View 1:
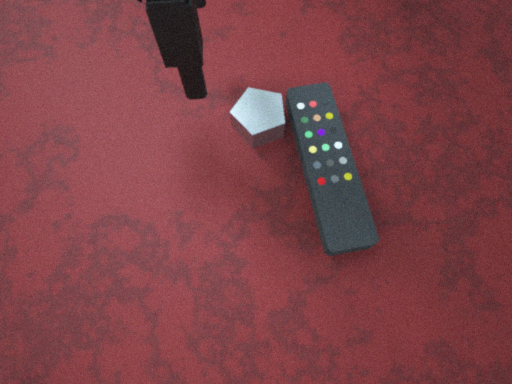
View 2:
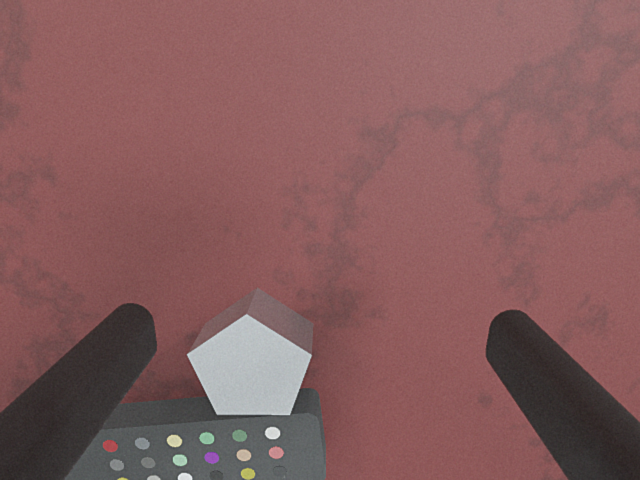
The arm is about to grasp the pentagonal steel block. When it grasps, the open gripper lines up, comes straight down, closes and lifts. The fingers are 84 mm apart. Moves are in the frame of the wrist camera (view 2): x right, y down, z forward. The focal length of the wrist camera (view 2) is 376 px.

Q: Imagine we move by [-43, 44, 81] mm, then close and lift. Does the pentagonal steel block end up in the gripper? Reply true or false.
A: true
